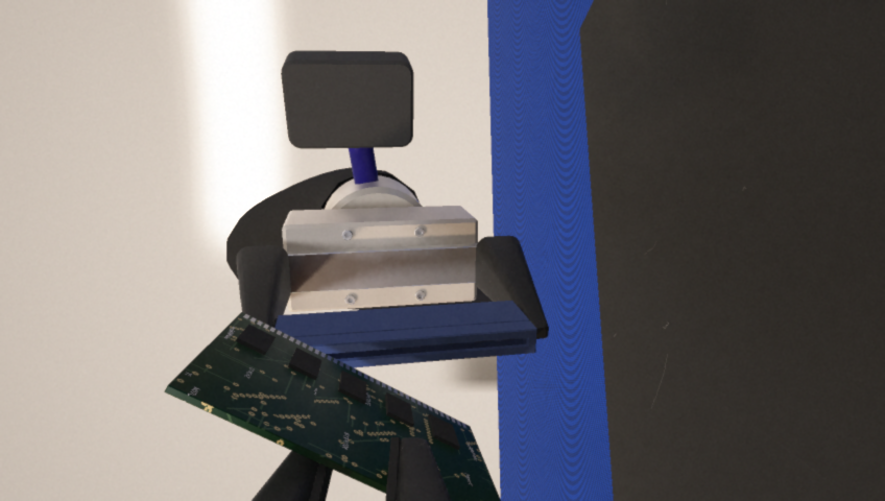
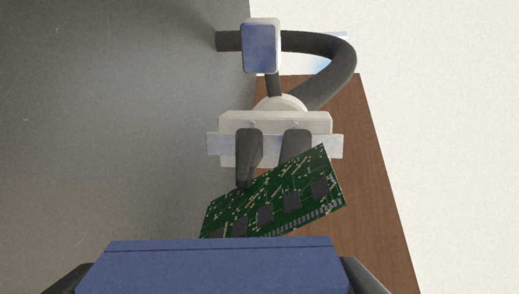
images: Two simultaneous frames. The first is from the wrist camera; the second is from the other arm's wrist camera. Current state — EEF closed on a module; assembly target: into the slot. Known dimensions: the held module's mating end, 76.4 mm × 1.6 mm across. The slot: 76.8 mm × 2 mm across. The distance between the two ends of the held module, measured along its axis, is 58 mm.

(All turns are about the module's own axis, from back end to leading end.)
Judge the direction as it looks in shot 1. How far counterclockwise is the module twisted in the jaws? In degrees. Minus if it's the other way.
-30
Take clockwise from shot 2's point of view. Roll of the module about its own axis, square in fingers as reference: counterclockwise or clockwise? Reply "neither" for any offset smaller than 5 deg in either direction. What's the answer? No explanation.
counterclockwise
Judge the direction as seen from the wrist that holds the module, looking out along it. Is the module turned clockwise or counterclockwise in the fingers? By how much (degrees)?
30 deg clockwise
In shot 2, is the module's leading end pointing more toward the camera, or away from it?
toward
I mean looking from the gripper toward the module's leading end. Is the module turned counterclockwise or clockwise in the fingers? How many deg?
30 deg clockwise
